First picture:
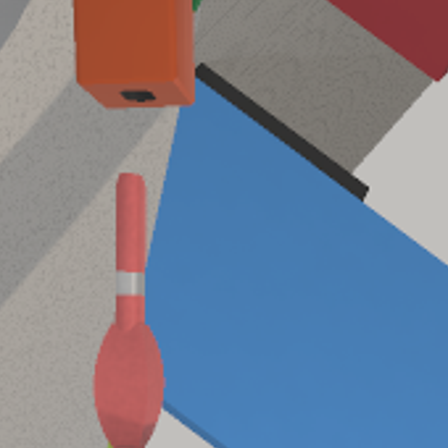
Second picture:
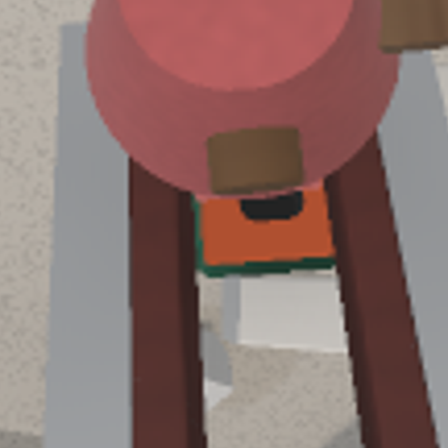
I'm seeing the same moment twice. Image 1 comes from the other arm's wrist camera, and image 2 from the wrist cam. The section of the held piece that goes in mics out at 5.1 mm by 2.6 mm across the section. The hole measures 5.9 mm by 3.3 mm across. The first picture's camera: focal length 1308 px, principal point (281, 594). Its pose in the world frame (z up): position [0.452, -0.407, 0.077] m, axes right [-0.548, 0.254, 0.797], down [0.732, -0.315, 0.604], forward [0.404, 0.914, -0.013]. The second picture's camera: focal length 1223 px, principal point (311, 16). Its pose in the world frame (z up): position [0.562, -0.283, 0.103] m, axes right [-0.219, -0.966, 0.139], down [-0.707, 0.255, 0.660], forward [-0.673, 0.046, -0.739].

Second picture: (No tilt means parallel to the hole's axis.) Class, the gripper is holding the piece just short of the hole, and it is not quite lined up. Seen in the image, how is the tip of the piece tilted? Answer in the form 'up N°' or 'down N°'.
down 3°
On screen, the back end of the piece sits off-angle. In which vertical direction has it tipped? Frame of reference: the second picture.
Up
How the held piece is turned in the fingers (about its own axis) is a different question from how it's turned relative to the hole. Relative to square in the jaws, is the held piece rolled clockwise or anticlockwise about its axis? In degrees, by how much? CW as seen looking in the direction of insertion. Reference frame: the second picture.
0 degrees
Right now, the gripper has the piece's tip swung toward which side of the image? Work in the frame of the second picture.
Right
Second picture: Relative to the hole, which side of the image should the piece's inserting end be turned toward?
Left
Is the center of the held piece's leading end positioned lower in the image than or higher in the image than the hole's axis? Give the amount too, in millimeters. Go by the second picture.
higher, 1.1 mm
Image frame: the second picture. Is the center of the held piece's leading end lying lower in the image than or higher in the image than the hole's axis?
higher
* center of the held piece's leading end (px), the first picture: (131, 175)
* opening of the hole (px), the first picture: (138, 95)
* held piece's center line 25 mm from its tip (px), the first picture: (129, 412)
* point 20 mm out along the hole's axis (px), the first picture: (144, 292)
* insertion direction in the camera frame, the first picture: [-0.02, -0.99, -0.17]
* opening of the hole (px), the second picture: (271, 201)
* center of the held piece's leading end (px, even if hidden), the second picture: (257, 183)
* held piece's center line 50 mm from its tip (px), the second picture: (245, 64)
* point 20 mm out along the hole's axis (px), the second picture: (279, 190)
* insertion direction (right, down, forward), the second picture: [-0.06, 0.19, 0.98]
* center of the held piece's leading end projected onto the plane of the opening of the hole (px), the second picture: (256, 188)
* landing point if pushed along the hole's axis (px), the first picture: (128, 98)
